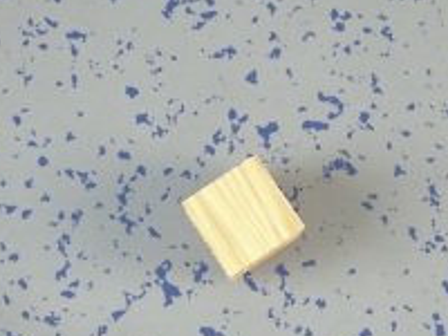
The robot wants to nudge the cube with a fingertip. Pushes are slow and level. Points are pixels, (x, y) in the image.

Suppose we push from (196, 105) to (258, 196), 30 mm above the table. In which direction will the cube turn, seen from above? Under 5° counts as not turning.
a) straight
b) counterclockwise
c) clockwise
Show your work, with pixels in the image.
In the image, it goes mostly down.
The center of mass is at (243, 220).
The push's line passes right of the center of mass.
Pushing down, right of the center of mass, turns it clockwise.
Answer: c
